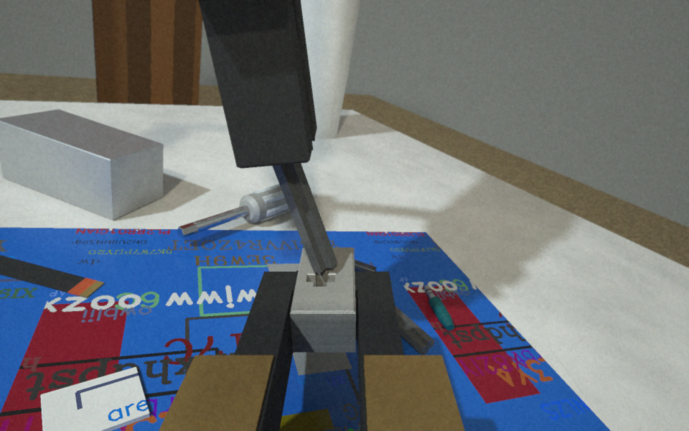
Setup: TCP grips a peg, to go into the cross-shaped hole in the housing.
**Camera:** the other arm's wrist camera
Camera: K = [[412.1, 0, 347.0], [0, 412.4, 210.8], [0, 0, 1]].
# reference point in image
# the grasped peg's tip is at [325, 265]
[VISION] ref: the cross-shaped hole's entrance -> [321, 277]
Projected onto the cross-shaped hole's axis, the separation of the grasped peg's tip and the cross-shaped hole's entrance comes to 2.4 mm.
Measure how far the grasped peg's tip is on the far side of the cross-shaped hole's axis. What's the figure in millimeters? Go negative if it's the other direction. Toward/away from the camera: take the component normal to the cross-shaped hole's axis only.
4.7
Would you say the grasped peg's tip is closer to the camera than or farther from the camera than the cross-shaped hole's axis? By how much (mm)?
4.7 mm farther
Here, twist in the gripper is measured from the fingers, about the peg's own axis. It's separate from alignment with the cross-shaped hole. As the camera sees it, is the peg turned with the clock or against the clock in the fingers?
with
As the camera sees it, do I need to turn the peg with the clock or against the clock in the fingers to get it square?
against
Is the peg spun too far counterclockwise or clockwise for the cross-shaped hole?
Clockwise
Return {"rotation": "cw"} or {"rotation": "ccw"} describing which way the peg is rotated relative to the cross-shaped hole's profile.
{"rotation": "cw"}
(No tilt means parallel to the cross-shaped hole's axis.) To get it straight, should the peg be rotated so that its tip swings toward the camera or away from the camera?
Away from the camera
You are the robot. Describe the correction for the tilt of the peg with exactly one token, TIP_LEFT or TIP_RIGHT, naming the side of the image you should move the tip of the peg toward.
TIP_LEFT
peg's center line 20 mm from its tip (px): [308, 220]
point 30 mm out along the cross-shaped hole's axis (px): [318, 207]
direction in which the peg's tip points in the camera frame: [0.31, 0.90, 0.32]
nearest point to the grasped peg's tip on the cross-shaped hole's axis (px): [320, 272]
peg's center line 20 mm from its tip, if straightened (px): [323, 220]
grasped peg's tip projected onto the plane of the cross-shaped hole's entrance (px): [325, 270]
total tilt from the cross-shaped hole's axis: 19 deg
